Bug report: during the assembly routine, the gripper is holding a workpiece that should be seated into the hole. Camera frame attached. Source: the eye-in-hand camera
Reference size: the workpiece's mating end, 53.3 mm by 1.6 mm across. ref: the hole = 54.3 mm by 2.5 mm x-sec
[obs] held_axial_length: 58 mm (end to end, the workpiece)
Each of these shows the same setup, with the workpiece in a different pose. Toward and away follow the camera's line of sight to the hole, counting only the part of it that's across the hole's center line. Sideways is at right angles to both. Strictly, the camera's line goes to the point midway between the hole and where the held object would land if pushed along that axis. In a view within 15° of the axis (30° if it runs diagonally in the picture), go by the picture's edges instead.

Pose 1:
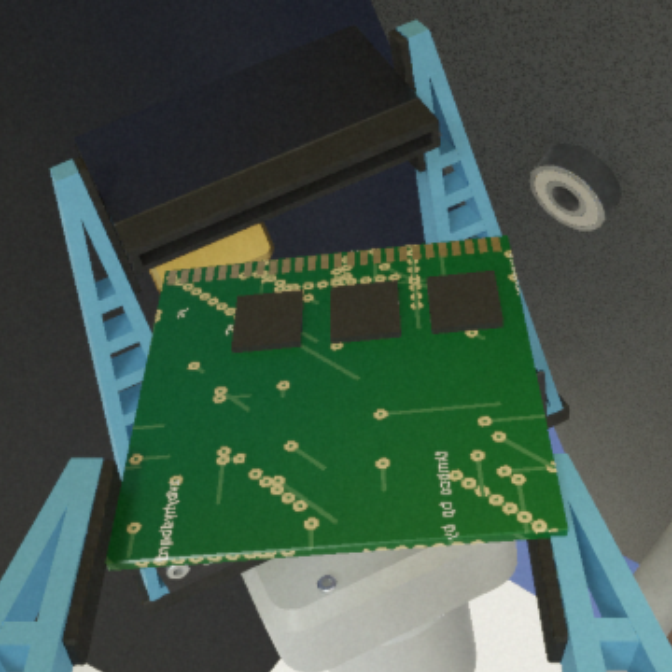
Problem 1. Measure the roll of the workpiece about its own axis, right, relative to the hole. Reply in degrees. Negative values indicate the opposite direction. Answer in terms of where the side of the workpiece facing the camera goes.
3
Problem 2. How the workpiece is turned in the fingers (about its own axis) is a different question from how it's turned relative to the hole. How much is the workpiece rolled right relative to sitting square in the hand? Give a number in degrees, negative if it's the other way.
-6
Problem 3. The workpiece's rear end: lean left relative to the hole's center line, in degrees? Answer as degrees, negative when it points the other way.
19
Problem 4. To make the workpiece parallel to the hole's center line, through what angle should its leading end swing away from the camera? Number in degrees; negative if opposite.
-16
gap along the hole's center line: 19.7 mm

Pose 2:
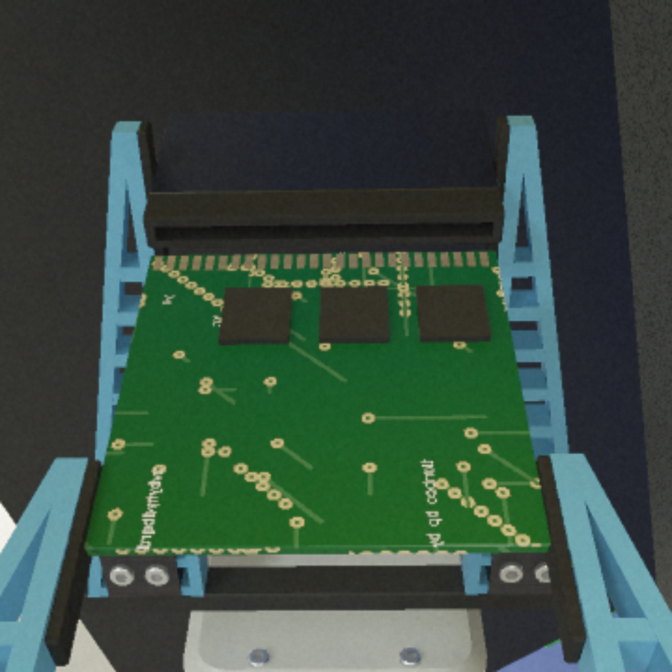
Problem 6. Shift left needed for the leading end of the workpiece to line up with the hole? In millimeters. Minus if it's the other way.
0.0
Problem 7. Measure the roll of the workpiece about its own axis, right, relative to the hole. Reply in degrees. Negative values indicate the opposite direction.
0
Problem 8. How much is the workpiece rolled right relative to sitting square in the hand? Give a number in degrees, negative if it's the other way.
0
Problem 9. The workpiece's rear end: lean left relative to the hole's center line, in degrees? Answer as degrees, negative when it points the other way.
0
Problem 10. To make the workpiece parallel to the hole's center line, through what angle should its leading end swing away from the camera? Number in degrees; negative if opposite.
0
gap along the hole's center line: 7.0 mm

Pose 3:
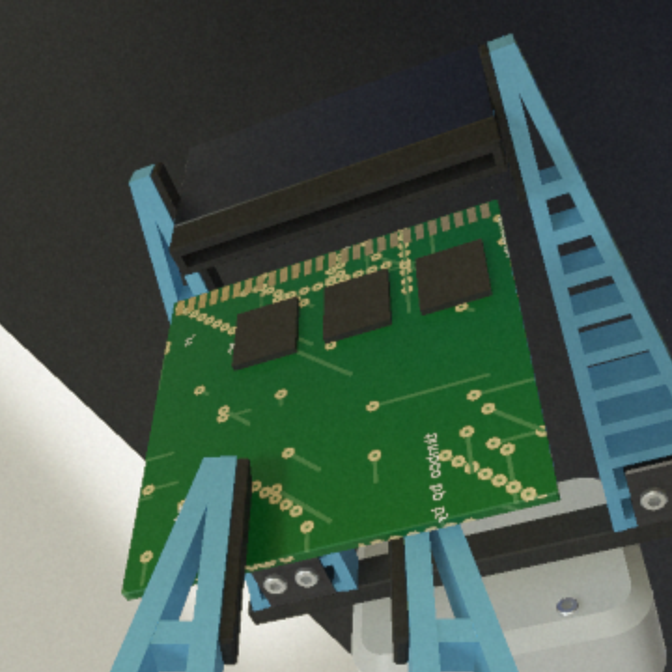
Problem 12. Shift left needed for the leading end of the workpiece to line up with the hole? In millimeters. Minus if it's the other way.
-0.3
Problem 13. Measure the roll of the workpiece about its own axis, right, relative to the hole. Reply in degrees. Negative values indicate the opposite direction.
0
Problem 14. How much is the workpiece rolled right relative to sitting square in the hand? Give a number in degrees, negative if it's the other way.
-20
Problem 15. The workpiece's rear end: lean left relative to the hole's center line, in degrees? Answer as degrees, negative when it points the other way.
0
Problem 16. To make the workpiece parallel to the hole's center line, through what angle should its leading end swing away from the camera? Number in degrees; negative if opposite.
0
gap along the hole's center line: 12.0 mm

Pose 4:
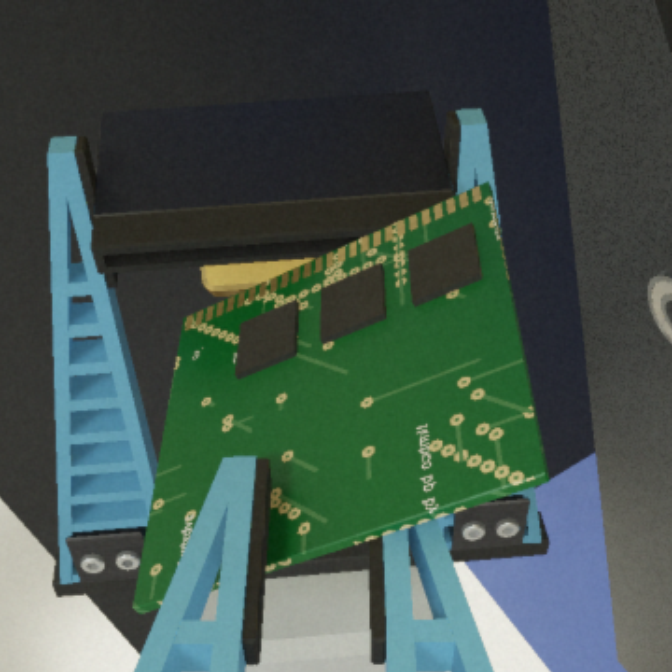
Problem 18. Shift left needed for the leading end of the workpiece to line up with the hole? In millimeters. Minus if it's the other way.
7.7
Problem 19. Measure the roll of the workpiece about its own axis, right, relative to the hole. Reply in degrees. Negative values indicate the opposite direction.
-27
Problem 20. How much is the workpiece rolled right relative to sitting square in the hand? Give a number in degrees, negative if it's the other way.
-27
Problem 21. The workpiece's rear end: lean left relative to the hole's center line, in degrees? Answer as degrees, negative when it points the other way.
5
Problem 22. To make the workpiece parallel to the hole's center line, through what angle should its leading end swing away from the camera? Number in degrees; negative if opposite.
-8
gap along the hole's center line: 2.9 mm

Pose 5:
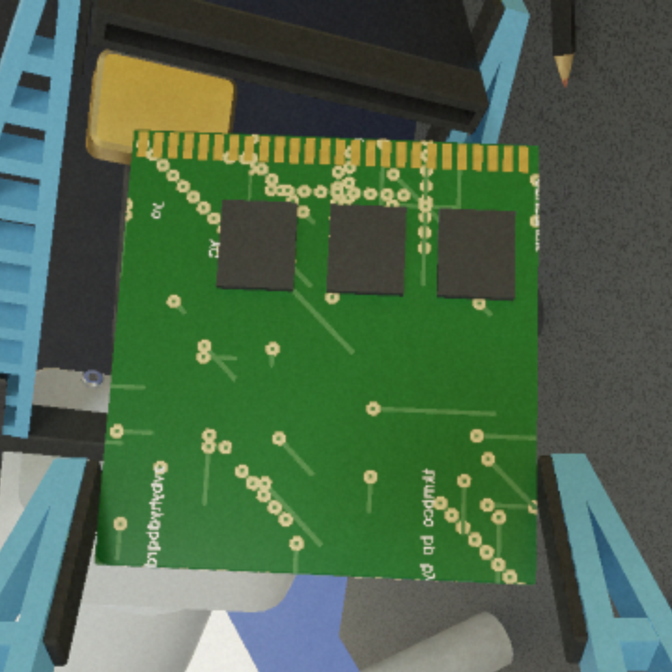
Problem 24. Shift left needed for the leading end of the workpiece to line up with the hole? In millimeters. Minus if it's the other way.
3.8
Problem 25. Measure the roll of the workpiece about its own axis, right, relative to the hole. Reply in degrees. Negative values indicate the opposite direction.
-20
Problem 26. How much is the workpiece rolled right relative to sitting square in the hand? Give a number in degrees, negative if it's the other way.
1
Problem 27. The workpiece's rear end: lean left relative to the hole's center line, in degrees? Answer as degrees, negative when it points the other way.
9
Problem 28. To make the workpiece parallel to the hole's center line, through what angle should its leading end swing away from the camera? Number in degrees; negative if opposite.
20
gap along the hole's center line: 14.8 mm

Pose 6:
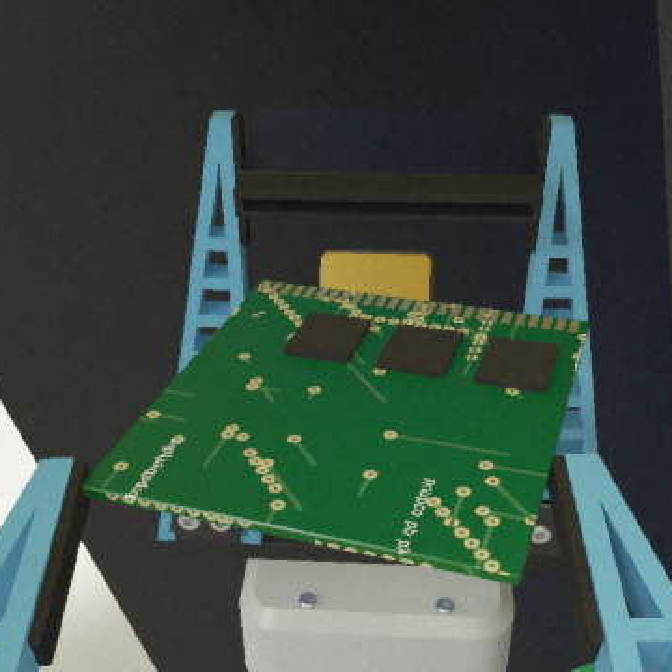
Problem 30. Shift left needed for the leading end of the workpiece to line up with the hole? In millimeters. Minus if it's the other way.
5.8
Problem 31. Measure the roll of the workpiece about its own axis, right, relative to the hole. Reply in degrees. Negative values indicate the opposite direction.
-3
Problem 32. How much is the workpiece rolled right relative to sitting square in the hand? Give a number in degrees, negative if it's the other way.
-1
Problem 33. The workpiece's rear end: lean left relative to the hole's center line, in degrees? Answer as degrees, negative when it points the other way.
15
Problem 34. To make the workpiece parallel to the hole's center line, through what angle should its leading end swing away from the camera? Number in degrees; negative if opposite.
-8
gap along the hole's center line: 35.0 mm

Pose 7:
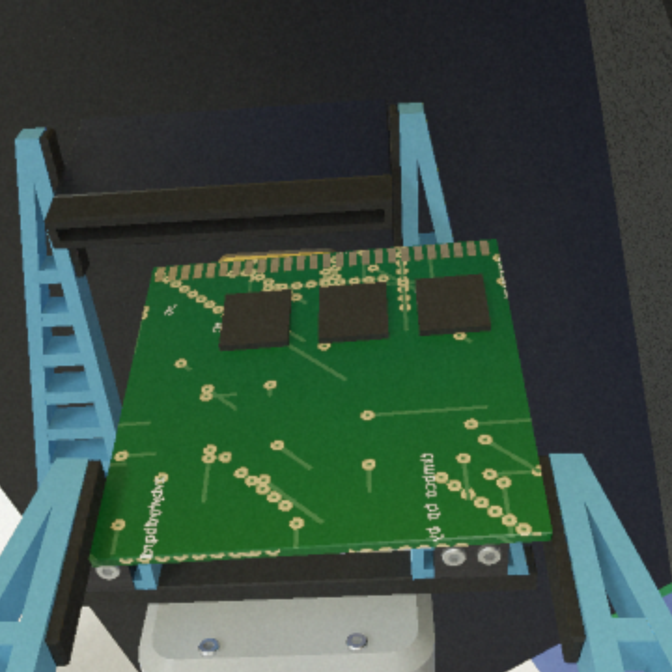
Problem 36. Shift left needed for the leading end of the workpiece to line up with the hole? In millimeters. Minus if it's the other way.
16.9
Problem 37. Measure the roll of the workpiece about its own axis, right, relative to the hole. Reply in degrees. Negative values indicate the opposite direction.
-2
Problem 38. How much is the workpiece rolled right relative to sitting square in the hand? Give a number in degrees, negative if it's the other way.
-5
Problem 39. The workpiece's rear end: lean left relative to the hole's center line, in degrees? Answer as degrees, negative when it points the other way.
0
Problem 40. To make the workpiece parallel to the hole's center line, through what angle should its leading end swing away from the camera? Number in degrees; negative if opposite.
0
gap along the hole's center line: 11.2 mm

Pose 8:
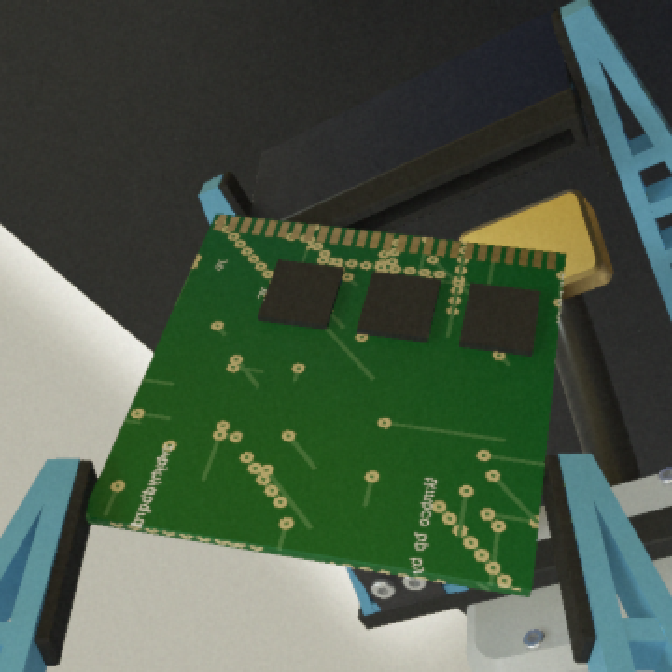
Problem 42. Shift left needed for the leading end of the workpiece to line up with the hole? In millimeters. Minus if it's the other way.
-2.4
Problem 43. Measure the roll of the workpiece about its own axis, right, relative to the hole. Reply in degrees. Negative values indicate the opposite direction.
28
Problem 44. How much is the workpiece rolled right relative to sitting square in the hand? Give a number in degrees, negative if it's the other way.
-1
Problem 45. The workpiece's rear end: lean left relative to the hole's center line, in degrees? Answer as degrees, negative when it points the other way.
9
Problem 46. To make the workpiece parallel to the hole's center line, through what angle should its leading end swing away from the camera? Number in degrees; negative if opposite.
4
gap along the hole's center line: 6.8 mm
